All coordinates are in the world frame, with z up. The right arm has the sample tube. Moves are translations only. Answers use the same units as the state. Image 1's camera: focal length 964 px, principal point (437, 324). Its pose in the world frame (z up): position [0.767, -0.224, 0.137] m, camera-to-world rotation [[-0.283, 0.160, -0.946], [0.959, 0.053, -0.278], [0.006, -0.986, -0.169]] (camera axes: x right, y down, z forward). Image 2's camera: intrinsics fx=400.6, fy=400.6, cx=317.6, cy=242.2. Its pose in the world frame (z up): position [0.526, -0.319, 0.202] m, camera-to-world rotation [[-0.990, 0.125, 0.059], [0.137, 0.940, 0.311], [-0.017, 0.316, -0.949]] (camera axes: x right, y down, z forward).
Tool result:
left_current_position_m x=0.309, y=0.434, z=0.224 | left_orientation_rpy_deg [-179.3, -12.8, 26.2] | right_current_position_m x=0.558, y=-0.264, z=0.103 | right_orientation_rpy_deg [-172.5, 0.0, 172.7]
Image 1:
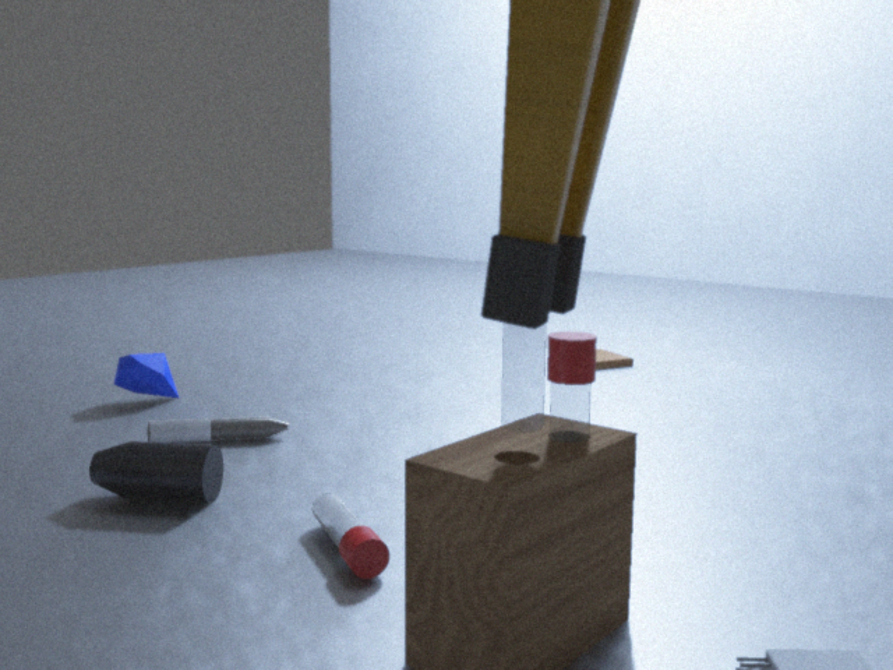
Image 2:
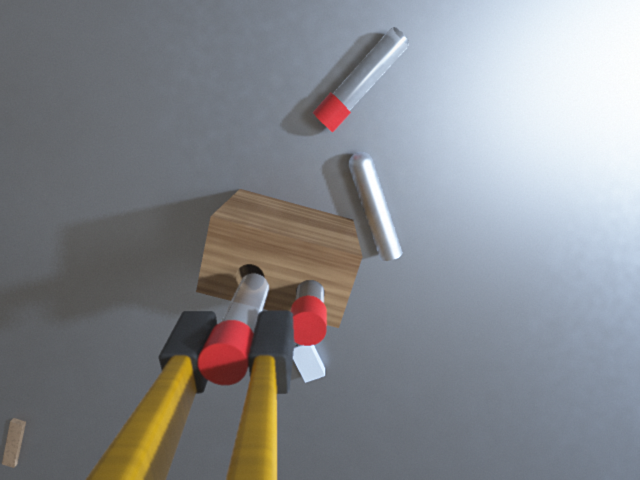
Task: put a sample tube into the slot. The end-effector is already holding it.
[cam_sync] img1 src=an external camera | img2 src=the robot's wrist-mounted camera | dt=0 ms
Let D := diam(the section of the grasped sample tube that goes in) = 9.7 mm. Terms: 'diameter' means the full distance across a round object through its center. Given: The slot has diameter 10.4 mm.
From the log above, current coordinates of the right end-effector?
x=0.558, y=-0.264, z=0.103
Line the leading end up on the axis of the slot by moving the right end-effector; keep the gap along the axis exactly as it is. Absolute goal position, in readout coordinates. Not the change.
x=0.561, y=-0.265, z=0.103
